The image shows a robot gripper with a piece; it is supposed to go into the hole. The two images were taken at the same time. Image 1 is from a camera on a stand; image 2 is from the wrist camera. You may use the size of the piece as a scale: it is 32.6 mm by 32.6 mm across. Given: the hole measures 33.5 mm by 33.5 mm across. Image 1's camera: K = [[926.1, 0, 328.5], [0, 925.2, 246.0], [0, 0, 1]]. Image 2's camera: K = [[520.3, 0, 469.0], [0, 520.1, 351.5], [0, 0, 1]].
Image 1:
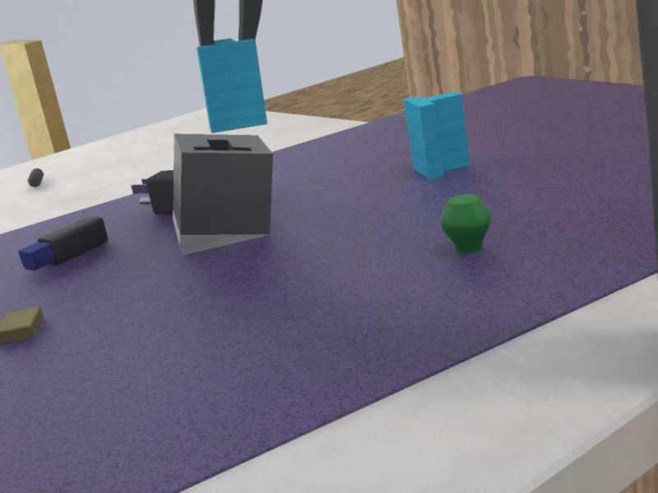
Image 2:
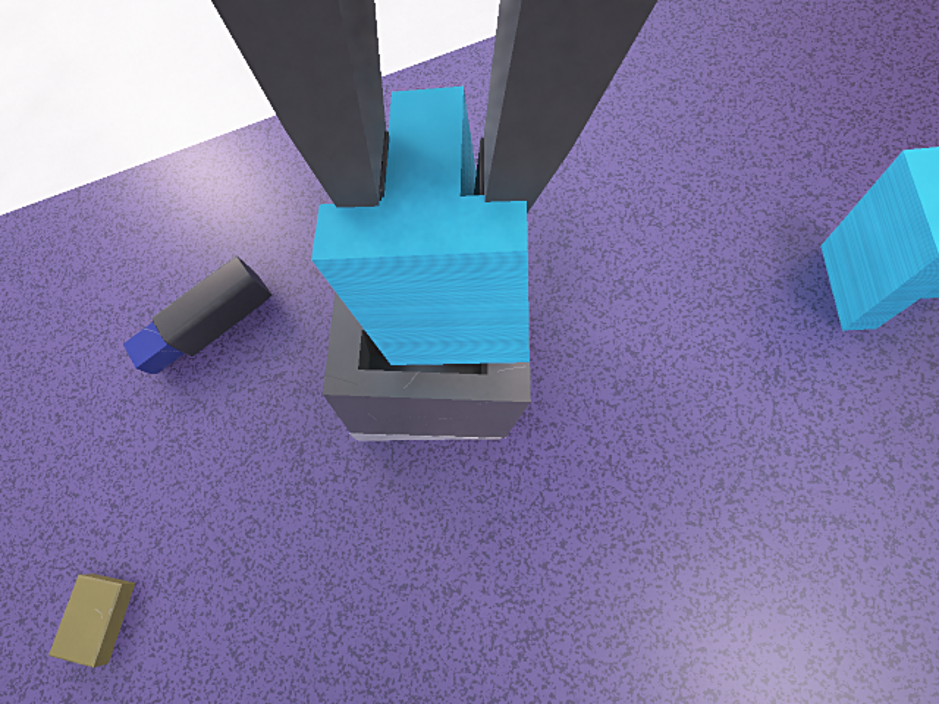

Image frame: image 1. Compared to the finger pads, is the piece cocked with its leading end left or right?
Right
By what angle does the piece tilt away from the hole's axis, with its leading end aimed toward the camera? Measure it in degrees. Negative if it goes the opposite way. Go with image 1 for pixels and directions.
-1
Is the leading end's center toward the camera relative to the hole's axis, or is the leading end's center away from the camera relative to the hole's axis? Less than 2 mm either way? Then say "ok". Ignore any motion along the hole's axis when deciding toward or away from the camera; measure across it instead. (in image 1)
ok
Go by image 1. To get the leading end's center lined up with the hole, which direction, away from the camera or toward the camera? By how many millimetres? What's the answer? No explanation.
1 mm away
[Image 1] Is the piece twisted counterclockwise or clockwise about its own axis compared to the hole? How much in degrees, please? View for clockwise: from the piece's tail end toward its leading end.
0°
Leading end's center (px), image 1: [236, 124]
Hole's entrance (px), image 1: [220, 145]
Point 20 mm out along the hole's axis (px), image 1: [221, 111]
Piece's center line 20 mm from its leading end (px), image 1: [230, 90]
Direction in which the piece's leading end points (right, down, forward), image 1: [0.12, 0.94, 0.32]
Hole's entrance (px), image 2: [426, 313]
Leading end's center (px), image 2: [461, 301]
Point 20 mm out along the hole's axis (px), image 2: [425, 277]
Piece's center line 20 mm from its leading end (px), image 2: [448, 258]
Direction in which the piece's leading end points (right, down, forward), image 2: [0.11, 0.35, 0.93]
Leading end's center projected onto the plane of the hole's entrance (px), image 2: [458, 322]
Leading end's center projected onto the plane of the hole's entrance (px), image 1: [235, 146]
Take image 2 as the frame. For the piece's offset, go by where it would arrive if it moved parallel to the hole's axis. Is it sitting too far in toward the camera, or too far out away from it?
Too far in toward the camera
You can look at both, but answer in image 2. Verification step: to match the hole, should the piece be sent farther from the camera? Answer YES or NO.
YES
